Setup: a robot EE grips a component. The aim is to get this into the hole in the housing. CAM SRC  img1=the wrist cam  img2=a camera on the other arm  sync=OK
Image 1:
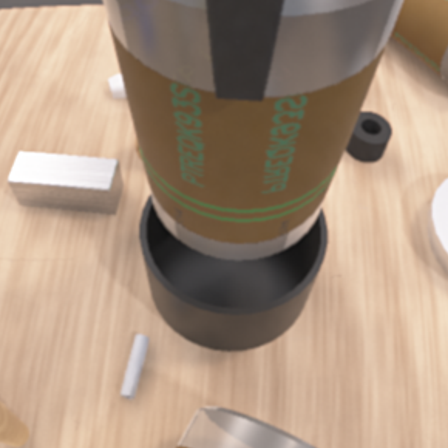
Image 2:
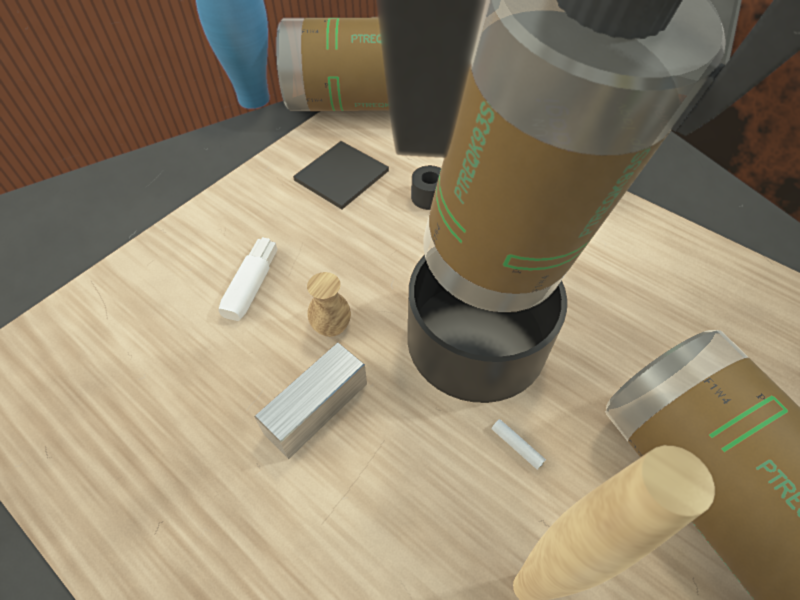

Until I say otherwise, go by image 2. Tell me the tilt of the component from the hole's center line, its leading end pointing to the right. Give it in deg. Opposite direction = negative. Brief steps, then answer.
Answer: Leading end at [492, 251]
50 mm back along its center line: [529, 173]
If it were straight, that would be at [511, 162]
The difference has a component of 19.3 px to the right
At about 2.78 px/mm, that's 19.3 / 2.78 = 6.9 mm
Its back end leans asin(6.9 / 50) = 8° that way, so its leading end points to the left
Answer: -8

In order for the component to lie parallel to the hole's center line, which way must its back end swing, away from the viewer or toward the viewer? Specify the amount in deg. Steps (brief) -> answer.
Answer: Leading end at [492, 251]
50 mm back along its center line: [529, 173]
If it were straight, that would be at [511, 162]
The difference has a component of 6.5 px toward the viewer
At about 1.82 px/mm, that's 6.5 / 1.82 = 3.6 mm
Its back end leans asin(3.6 / 50) = 4° that way, so its leading end points away from the viewer
Answer: Away, 4 degrees

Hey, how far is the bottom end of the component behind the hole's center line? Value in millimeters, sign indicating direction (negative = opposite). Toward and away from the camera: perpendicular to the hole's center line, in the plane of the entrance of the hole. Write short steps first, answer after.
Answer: Image 2: leading end at [492, 251], hole at [487, 292]
Image 1: leading end at [237, 179], hole at [234, 226]
Let g be the gap along the axis, d the offset away from image 2's camera, and s the offset to the right in image 2
s ≈ -1.7 mm
In image 2 it looks 18.1 mm out along the axis: 0.6 g + 0.8 d = 18.1
In image 1 it looks -0.2 mm across the axis (right is positive): 0.91 d + 0.42 s = -0.2
Solving: g = 29.4 mm, d = 0.6 mm
Answer: 0.6
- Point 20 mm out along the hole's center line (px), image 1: [236, 198]
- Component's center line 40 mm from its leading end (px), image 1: [242, 116]
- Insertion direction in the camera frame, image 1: [-0.01, 0.45, 0.89]
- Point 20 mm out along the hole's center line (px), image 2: [493, 266]
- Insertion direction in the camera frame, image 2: [0.00, 0.58, 0.82]
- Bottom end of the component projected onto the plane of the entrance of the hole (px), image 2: [483, 290]
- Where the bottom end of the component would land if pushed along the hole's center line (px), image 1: [234, 222]

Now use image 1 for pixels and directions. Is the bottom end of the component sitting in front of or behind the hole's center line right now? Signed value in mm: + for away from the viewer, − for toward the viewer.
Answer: 1.7

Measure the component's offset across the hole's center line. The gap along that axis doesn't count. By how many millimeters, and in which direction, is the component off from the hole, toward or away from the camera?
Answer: 1.7 mm away from the camera
